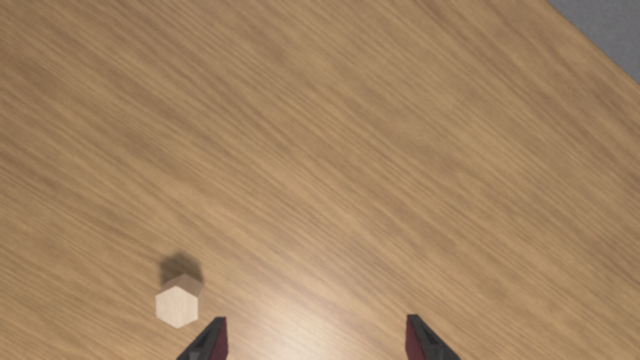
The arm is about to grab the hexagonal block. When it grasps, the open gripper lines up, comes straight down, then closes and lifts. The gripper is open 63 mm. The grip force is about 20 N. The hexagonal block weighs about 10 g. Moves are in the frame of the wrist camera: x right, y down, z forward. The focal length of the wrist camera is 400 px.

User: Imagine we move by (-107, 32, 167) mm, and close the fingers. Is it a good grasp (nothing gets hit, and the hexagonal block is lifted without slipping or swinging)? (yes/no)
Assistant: yes

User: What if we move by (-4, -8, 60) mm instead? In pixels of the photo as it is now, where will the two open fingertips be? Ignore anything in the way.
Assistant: (247, 272) and (372, 271)

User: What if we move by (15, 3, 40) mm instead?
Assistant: (281, 307) and (420, 305)

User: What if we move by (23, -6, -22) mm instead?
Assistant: (287, 342) and (496, 339)
